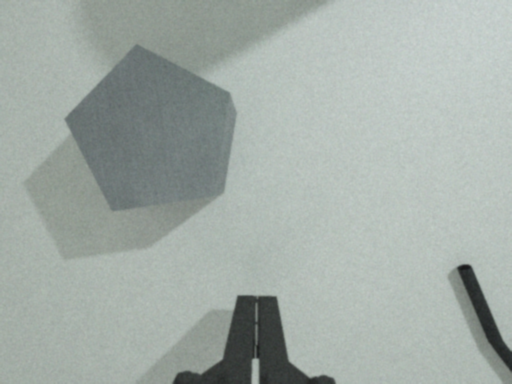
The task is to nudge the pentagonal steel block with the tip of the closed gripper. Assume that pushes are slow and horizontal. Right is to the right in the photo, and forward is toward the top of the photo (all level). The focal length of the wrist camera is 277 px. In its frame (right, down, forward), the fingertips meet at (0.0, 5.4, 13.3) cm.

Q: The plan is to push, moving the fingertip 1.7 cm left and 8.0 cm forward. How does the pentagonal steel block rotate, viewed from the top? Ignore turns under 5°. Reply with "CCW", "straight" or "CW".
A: CCW
